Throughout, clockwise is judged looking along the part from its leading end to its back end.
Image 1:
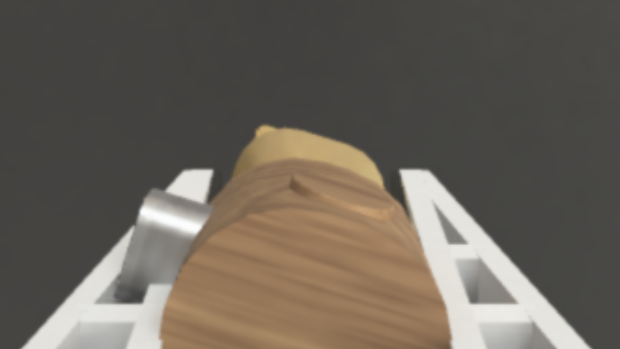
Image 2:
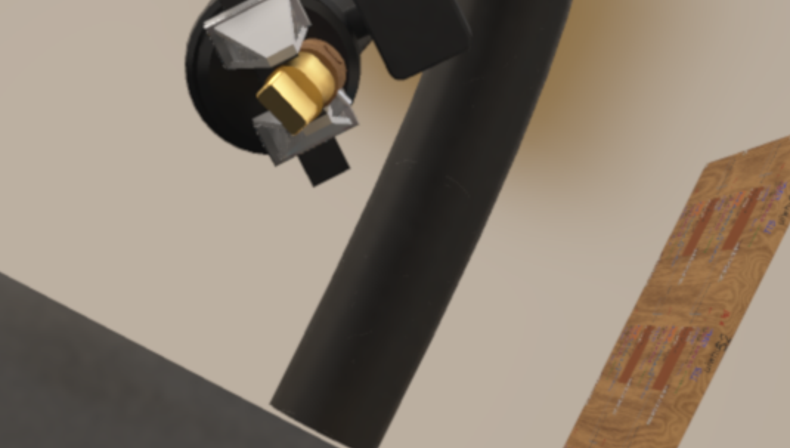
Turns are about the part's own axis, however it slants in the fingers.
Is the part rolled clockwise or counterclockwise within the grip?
counterclockwise
